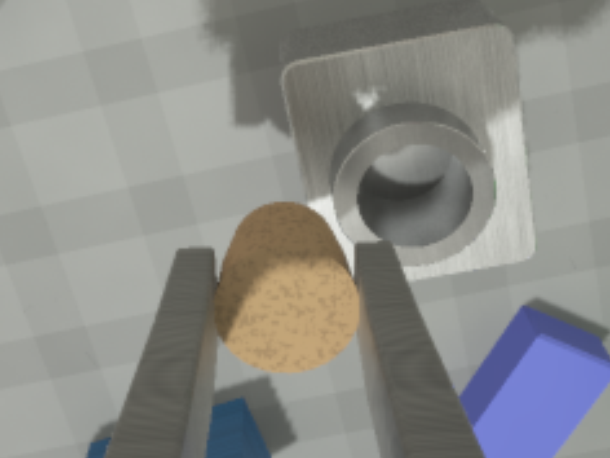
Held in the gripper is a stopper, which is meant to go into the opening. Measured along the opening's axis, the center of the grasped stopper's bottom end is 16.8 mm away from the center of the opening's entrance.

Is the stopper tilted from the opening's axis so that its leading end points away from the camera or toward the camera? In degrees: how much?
Away, 2°
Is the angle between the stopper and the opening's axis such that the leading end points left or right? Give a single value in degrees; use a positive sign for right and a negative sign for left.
0
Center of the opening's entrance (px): (415,197)
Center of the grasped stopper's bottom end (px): (283,248)
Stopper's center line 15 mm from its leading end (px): (285,285)
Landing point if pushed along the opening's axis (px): (282,210)
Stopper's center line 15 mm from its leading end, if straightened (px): (285,287)
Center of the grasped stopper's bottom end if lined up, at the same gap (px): (427,233)
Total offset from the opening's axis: 35 mm
